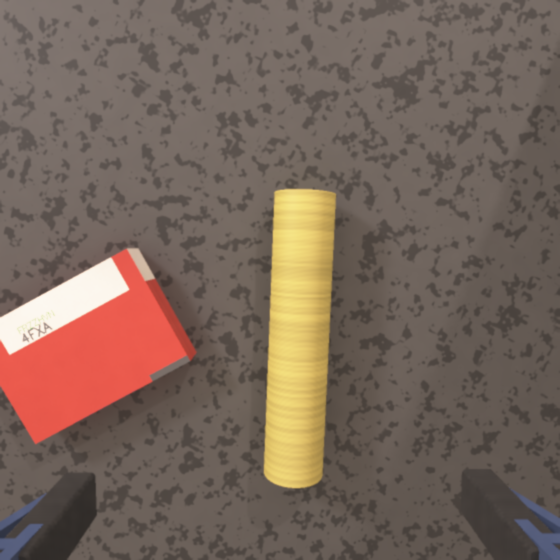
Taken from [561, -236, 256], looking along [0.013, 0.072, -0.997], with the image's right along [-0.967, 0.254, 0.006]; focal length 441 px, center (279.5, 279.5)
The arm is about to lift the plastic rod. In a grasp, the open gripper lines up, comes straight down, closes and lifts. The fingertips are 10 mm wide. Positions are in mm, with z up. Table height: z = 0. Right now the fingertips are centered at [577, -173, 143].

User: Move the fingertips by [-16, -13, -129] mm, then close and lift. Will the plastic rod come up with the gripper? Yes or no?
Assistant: Yes
